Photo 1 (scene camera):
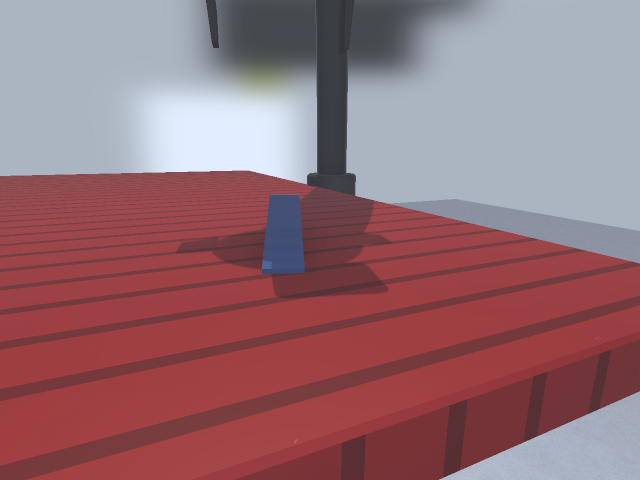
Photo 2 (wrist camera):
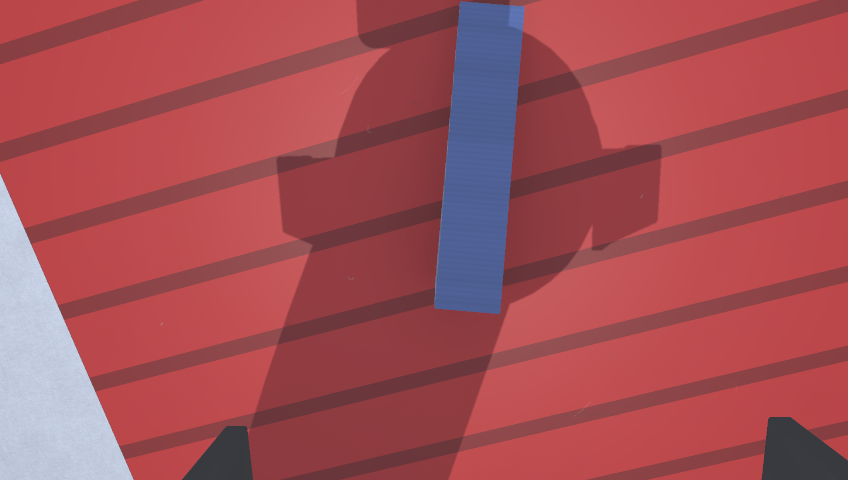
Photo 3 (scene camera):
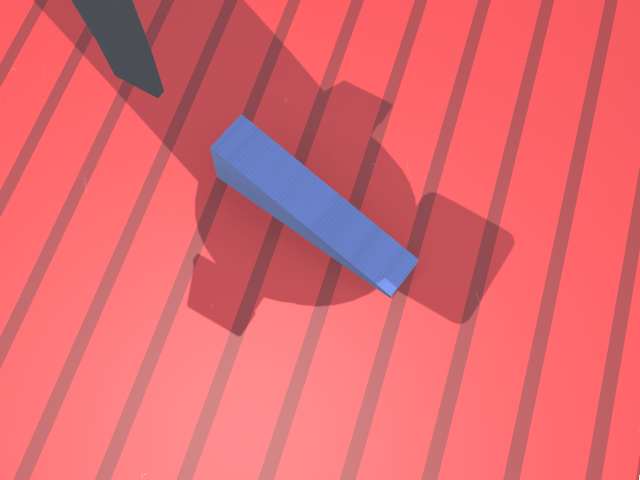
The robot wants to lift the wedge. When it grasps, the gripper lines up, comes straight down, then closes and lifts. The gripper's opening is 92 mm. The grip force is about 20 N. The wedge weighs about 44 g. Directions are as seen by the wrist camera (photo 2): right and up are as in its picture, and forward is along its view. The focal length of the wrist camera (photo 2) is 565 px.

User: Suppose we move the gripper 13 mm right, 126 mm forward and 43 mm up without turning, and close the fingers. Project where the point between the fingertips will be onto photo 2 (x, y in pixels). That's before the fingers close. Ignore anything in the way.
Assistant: (492, 237)

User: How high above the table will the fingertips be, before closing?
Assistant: 10 mm

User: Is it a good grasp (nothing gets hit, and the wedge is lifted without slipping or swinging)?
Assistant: Yes.

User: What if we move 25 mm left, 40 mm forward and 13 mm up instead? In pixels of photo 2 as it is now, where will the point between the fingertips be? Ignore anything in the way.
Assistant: (380, 355)

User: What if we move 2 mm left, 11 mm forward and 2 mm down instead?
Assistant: (483, 455)

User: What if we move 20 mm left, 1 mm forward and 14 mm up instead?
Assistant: (395, 390)

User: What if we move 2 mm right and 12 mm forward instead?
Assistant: (506, 446)
